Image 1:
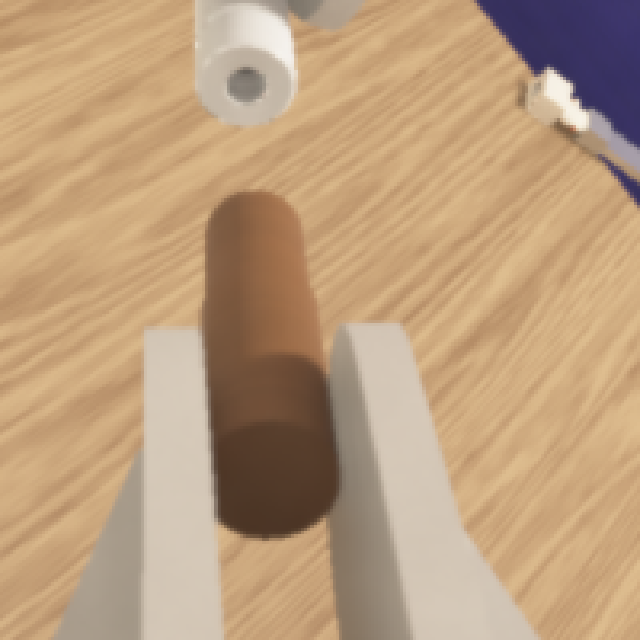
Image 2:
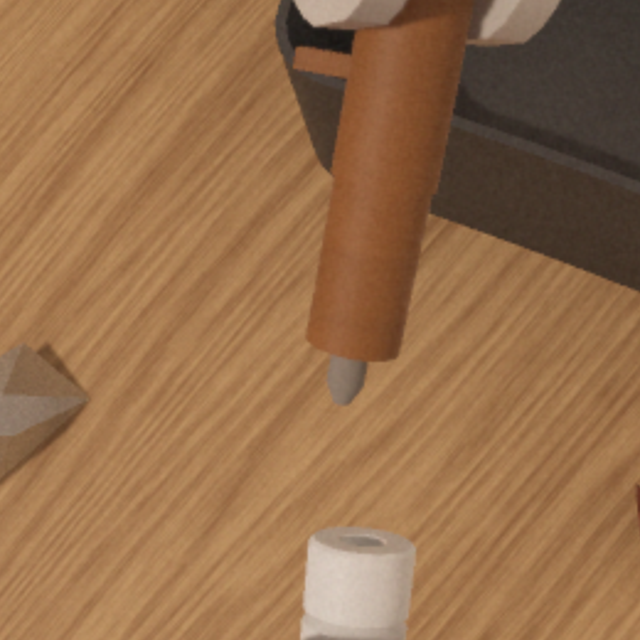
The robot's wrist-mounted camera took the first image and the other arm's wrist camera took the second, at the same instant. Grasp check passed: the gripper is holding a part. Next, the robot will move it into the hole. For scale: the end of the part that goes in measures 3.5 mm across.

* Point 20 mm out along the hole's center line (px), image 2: (383, 321)
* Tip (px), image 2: (341, 402)
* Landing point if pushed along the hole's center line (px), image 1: (248, 140)
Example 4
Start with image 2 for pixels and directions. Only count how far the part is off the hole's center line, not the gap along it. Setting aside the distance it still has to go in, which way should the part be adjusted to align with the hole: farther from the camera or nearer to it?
Nearer
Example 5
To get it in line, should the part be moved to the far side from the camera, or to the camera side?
To the camera side, 5.4 mm.
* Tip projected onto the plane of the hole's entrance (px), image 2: (330, 522)
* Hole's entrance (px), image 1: (246, 87)
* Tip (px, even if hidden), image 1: (252, 209)
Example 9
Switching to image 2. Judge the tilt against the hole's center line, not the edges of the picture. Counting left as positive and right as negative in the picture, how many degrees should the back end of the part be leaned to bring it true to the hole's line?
6.0°
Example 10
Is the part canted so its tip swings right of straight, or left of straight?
Left
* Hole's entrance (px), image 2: (363, 540)
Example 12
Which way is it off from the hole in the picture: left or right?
Left
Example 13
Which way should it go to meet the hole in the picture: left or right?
Right
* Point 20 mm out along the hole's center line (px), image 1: (252, 208)
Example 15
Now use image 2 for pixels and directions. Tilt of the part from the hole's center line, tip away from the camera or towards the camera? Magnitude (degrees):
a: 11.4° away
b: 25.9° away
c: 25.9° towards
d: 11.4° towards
a
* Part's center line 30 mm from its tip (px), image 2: (401, 85)
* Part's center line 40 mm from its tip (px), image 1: (267, 436)
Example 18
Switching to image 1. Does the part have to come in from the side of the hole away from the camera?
Yes
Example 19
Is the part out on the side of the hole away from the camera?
Yes
